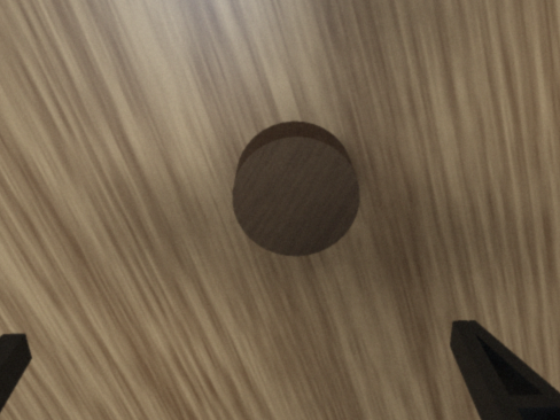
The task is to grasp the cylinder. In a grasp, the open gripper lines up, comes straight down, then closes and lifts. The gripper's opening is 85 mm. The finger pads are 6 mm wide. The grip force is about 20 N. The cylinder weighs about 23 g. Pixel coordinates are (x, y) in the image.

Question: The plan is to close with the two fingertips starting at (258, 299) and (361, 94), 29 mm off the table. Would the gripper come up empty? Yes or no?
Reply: Yes
